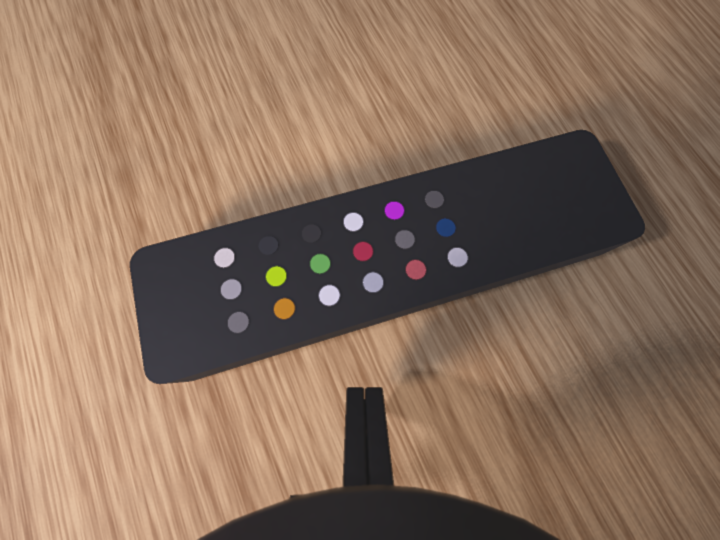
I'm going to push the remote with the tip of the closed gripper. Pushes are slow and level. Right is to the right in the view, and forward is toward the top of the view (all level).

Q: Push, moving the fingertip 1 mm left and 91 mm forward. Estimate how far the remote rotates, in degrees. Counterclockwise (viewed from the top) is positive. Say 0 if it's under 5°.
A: -36
